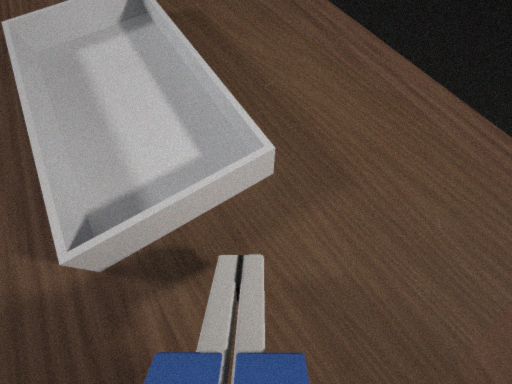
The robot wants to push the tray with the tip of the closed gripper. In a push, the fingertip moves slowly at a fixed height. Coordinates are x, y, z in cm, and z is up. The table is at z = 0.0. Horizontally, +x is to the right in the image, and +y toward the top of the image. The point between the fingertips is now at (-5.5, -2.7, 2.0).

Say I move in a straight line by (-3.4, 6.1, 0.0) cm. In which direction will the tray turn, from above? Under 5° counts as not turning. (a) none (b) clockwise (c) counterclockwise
a
